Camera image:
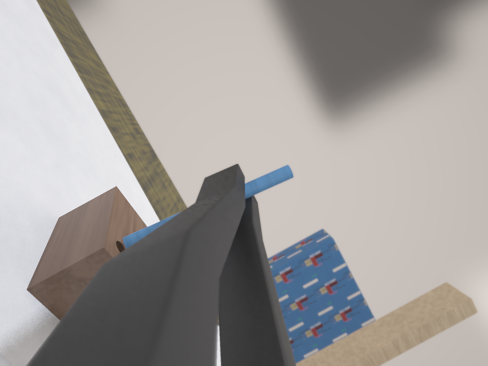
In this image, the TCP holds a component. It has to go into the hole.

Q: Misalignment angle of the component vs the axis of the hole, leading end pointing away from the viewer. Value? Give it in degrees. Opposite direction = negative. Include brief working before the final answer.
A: If it were straight, the component would be seen about 70° from end-on
It's seen about 75° from end-on
Its rear end leans 75 - 70 = 5° away from the viewer, so its leading end points toward the viewer
So: -5

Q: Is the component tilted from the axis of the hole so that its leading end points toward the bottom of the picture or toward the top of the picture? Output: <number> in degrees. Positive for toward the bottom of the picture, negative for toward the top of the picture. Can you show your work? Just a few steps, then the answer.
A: Leading end at (126, 244)
50 mm back along its center line: (249, 189)
If it were straight, that would be at (244, 179)
The difference has a component of 11.1 px toward the bottom of the picture
At about 2.66 px/mm, that's 11.1 / 2.66 = 4.2 mm
Its rear end leans asin(4.2 / 50) = 5° that way, so its leading end points toward the top of the picture
So: -5

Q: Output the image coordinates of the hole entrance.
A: (120, 247)

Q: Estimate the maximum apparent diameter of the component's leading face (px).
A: 15

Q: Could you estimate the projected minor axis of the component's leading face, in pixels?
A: 4

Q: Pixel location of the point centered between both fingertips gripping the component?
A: (231, 191)

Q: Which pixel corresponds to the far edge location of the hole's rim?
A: (123, 246)

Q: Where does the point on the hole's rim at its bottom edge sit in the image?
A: (124, 254)

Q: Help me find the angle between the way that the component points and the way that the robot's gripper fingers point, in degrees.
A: 103

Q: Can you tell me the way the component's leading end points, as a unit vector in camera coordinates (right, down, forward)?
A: [-0.91, 0.40, -0.08]

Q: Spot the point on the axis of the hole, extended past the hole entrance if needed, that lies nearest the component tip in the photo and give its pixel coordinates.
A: (126, 244)

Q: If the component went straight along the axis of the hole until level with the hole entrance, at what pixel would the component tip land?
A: (121, 247)

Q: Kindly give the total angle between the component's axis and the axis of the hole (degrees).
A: 7
